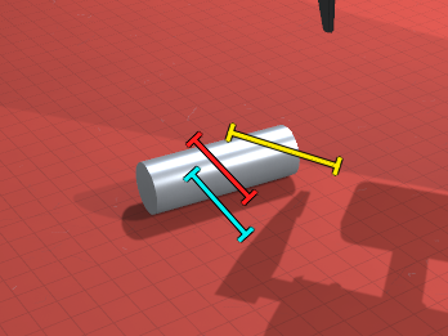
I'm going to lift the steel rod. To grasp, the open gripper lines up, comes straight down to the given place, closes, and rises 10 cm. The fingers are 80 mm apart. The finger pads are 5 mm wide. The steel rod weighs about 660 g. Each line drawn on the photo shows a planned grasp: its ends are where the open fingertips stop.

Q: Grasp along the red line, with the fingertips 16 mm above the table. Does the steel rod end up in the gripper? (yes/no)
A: yes
